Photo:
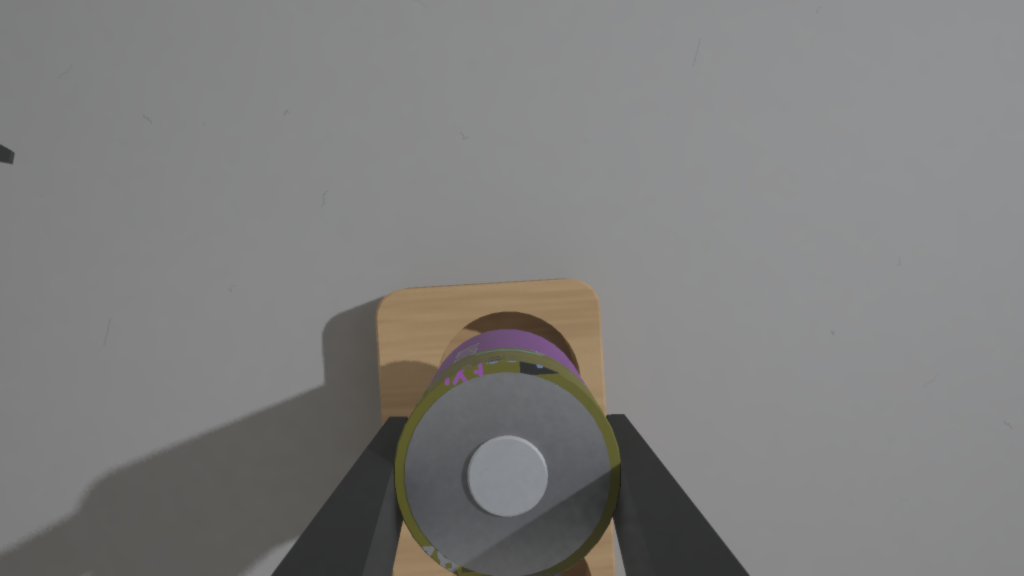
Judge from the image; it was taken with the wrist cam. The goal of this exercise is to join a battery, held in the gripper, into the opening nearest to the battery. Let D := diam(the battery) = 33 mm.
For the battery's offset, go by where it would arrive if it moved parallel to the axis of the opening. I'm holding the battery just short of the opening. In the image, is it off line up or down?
down

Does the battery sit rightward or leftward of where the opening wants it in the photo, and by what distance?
Leftward, 1.0 mm
